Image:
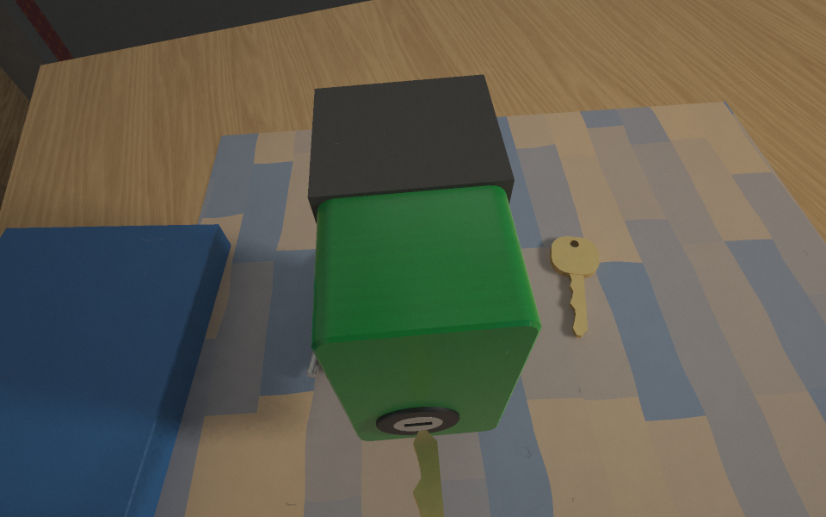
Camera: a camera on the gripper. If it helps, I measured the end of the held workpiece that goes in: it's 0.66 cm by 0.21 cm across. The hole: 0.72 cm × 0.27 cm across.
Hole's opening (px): [418, 424]
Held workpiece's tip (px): [422, 432]
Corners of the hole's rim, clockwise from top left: [403, 424], [432, 421], [432, 424], [404, 426]
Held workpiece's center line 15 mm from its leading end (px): [427, 494]
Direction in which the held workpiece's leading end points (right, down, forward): [-0.03, -0.63, 0.77]
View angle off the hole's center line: 75°
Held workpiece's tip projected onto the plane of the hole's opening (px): [421, 421]
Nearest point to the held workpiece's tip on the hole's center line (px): [419, 435]
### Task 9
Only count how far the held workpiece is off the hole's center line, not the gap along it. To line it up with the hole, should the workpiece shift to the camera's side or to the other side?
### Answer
the other side
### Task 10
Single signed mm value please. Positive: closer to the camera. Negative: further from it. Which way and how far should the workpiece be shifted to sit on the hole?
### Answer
-2
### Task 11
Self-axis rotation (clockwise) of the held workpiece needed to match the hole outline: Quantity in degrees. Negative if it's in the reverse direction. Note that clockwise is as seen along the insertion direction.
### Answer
0
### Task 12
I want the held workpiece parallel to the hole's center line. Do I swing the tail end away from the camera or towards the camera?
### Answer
Away
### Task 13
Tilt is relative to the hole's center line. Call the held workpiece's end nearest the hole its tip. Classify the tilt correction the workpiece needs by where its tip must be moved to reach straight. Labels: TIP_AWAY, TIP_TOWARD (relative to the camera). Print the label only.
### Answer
TIP_TOWARD
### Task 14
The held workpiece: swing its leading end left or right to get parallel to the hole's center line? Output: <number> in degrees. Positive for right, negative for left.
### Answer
-1
